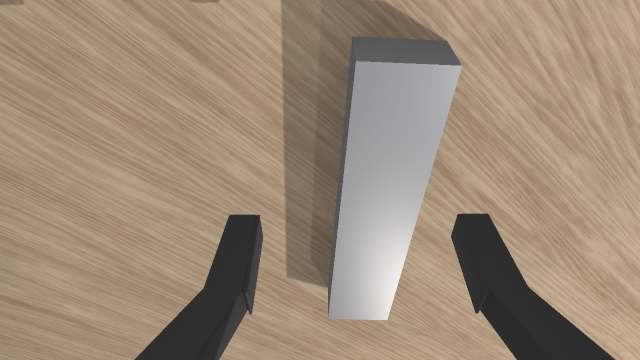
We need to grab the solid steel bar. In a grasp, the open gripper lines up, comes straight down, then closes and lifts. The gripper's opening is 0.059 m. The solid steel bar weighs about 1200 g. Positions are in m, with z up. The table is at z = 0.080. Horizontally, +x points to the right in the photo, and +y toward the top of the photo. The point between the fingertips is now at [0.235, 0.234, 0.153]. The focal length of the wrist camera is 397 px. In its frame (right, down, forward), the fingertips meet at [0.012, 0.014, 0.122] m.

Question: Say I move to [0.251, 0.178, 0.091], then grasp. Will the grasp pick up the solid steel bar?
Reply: Yes.

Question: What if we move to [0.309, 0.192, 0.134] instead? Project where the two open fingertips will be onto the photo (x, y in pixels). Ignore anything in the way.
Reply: [455, 262] and [600, 261]

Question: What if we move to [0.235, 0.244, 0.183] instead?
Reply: [242, 294] and [496, 293]

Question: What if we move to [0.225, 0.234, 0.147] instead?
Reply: [229, 213] and [415, 212]
